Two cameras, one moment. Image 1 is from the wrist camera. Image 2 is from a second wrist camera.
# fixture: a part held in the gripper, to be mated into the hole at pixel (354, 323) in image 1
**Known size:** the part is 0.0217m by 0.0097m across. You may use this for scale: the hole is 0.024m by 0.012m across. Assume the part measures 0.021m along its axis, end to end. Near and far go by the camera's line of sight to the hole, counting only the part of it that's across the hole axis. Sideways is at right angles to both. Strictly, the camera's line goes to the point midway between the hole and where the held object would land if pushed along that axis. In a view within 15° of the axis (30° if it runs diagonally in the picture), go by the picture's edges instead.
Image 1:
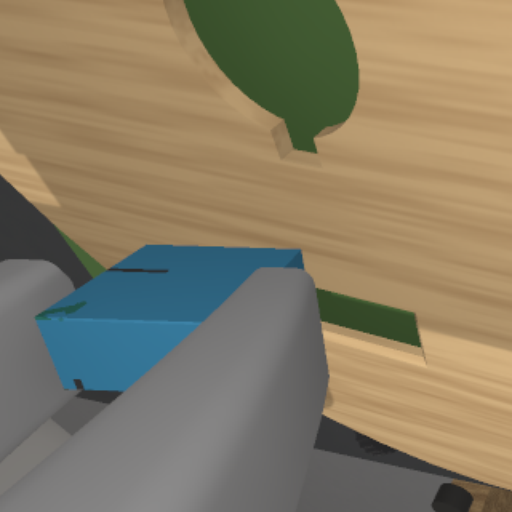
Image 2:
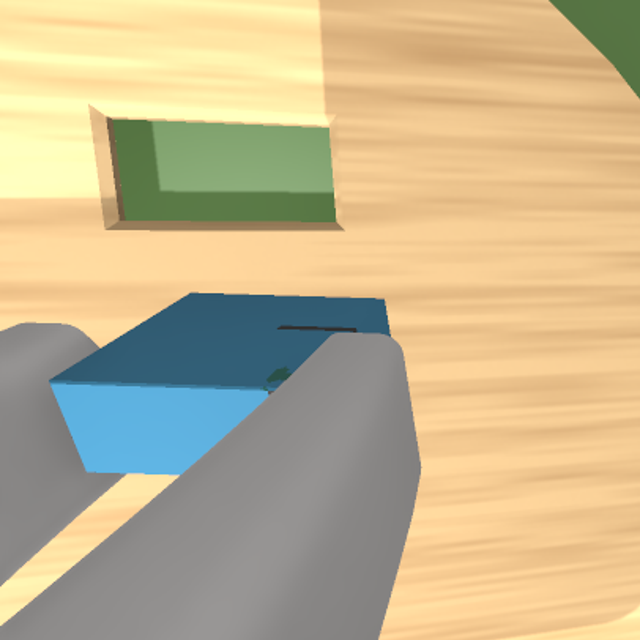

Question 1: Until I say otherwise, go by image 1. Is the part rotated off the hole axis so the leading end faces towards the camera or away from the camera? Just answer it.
Away
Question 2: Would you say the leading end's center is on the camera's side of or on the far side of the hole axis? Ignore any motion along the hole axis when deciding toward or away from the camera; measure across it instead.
Camera's side
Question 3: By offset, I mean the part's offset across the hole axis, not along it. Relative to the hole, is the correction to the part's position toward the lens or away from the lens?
Away from the lens
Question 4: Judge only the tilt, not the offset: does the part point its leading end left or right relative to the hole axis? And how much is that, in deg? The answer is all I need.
Left, 2°
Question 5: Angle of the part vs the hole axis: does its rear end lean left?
No
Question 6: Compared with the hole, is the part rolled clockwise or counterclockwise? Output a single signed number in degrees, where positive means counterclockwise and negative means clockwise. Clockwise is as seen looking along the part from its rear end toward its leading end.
1
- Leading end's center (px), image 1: [231, 277]
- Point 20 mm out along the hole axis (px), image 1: [287, 415]
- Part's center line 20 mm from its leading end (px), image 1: [151, 352]
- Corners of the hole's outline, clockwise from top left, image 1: [286, 284], [410, 316], [420, 362], [305, 330]
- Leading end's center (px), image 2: [297, 334]
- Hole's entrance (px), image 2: [224, 170]
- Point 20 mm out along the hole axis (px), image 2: [167, 150]
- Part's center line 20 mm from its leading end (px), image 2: [195, 425]
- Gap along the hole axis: 12 mm
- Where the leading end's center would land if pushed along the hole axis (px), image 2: [313, 324]
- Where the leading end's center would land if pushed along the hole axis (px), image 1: [279, 229]
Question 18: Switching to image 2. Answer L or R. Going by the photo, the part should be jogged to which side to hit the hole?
L
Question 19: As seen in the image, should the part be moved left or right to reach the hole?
Left
